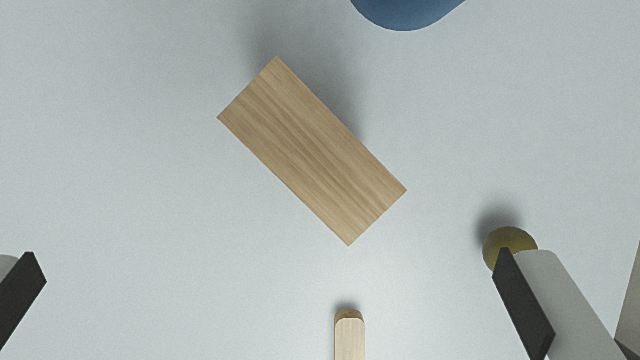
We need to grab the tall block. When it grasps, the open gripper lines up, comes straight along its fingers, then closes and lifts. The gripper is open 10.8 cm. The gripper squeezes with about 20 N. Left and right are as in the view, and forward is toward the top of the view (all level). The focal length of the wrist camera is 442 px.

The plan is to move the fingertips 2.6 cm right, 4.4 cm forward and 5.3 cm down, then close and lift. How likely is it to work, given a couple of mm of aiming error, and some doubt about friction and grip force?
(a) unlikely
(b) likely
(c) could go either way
c

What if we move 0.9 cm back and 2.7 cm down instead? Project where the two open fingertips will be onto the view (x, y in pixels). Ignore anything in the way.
[98, 263] and [456, 260]

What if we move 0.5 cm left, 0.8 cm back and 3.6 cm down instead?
[95, 254] and [432, 251]

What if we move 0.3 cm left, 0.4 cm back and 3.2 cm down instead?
[93, 242] and [442, 240]

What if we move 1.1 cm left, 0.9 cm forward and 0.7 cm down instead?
[7, 223] and [441, 220]

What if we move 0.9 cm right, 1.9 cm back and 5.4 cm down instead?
[161, 267] and [457, 265]
